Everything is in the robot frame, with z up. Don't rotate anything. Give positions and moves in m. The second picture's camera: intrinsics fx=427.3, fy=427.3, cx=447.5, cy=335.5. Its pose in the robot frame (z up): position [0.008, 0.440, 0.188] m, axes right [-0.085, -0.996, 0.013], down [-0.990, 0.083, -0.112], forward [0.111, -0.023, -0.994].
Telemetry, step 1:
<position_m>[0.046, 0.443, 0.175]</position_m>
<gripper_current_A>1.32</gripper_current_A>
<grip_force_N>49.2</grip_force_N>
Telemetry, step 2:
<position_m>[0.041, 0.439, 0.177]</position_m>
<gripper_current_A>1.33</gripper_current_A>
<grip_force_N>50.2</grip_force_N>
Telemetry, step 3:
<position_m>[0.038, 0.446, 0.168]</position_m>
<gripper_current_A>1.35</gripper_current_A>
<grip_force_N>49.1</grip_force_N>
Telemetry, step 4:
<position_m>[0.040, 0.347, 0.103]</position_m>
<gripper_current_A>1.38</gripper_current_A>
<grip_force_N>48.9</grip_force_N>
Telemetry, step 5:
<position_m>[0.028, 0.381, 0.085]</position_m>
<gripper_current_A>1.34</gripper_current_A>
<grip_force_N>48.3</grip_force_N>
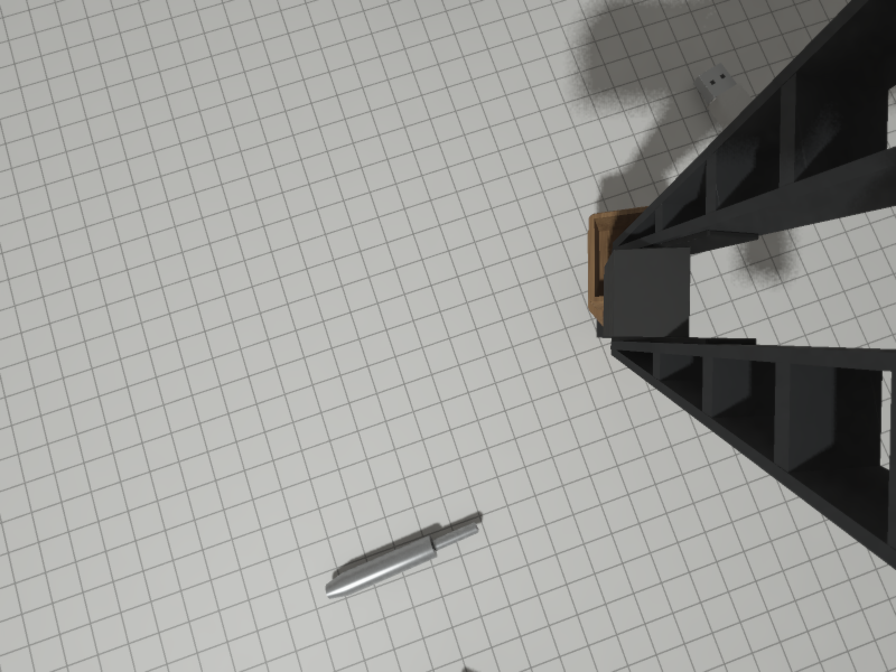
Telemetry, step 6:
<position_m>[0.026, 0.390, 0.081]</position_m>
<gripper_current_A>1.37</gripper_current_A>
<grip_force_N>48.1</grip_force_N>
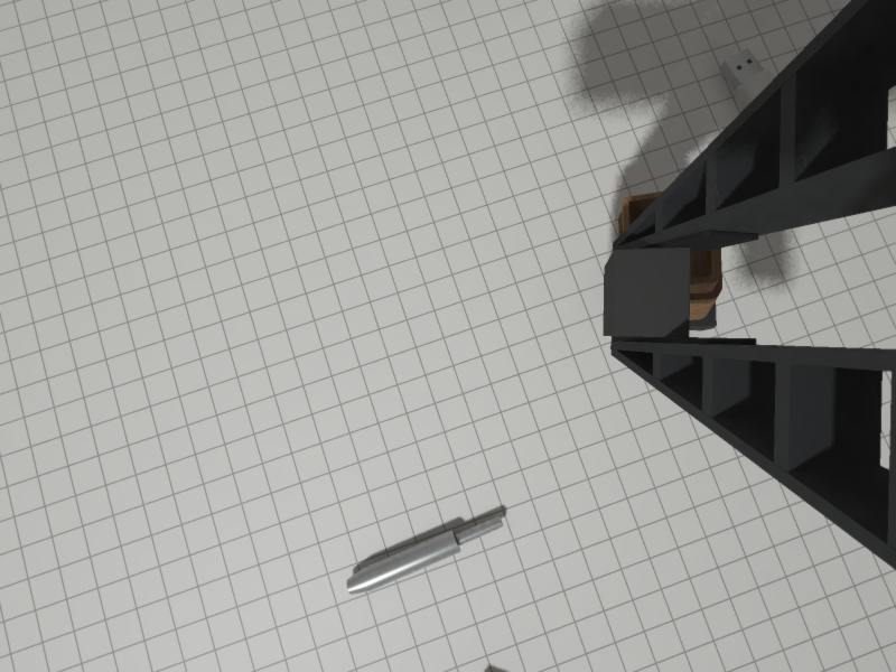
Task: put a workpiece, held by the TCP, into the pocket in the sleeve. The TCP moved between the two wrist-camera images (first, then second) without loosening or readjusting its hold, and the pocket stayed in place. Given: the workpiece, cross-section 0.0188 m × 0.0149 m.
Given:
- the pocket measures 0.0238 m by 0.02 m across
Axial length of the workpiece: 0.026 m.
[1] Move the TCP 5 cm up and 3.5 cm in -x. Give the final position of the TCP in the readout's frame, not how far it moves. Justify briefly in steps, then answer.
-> Now at [0.026, 0.390, 0.081]
Move by [-0.035, 0.000, 0.050]
x: 0.026 - 0.035 = -0.009
y: 0.390 + 0.000 = 0.390
z: 0.081 + 0.050 = 0.131
Answer: [-0.009, 0.390, 0.131]
